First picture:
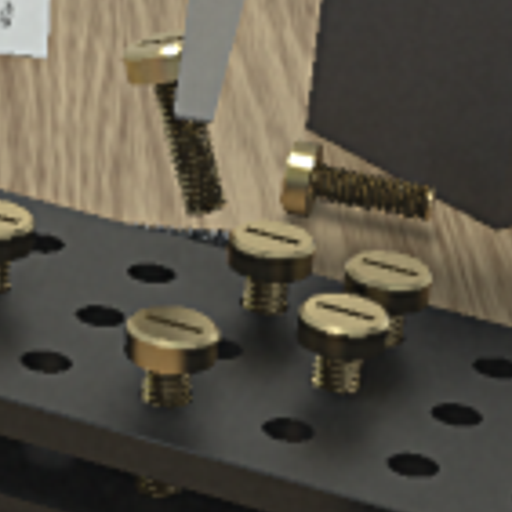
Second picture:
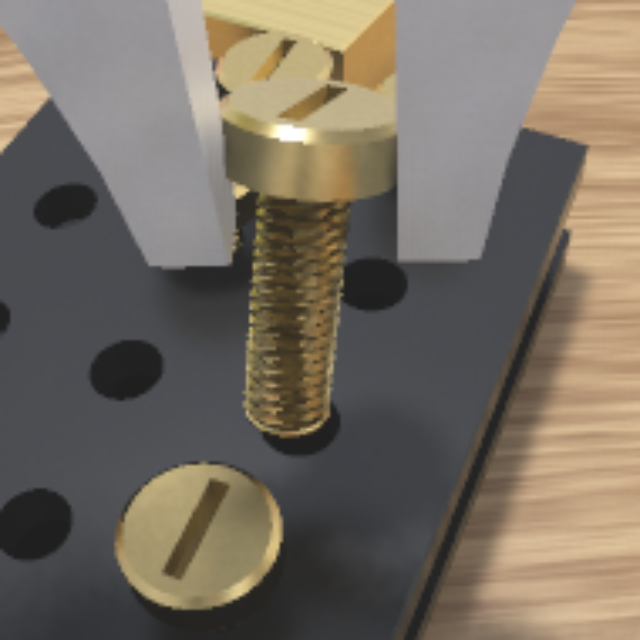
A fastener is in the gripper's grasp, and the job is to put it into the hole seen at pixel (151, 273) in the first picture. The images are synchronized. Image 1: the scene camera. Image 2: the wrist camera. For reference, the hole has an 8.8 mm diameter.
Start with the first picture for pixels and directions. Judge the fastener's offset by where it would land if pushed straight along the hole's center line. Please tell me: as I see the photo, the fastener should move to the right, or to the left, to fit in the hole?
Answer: To the left

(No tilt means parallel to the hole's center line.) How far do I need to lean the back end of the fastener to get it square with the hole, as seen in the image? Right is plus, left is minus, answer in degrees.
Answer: 20.0°

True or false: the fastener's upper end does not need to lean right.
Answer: false

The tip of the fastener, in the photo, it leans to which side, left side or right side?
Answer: right

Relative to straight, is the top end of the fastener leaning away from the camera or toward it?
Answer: It leans 7.1 degrees away from the camera.

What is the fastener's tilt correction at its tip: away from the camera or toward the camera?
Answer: The tip needs 7.1° away from the camera.

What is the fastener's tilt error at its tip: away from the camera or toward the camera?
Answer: The tip is off by 7.1° toward the camera.
